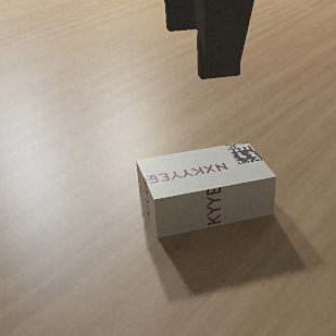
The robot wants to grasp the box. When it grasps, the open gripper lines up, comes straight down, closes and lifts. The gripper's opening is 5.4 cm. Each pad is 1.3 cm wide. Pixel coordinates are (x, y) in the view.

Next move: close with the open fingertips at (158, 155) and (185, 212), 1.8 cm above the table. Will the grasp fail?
No.
